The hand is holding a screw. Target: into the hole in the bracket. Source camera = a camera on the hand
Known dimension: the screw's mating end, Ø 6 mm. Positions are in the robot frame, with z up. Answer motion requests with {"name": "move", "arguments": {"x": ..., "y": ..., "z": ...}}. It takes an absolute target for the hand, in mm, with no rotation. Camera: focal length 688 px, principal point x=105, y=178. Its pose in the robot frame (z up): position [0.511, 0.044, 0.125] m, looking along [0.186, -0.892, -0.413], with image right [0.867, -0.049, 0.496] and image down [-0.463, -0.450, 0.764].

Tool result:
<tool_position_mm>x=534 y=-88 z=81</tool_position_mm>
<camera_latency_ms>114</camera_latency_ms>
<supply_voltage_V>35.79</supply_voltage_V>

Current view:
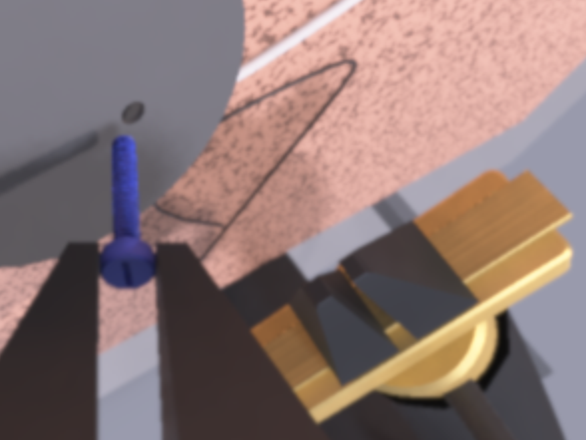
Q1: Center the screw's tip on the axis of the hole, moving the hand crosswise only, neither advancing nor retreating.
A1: {"name": "move", "arguments": {"x": 541, "y": -88, "z": 81}}
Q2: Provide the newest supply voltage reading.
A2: 35.79 V
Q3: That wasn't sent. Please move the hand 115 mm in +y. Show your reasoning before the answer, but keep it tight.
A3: Now at x=534 y=-88 z=81
Move by x=0 y=115 z=0
x: 534 + 0 = 534
y: -88 + 115 = 27
z: 81 + 0 = 81
Answer: {"name": "move", "arguments": {"x": 534, "y": 27, "z": 81}}
